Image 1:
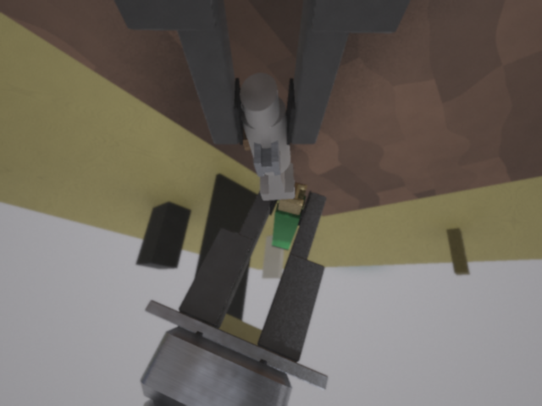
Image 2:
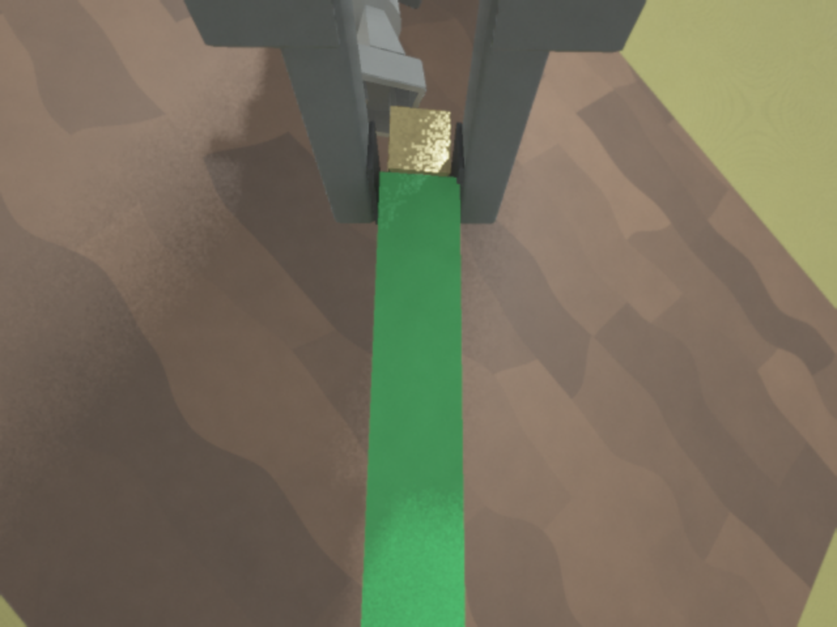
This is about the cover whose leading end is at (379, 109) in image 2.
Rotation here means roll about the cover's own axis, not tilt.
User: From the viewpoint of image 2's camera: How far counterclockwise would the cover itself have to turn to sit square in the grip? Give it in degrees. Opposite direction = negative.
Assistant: 0
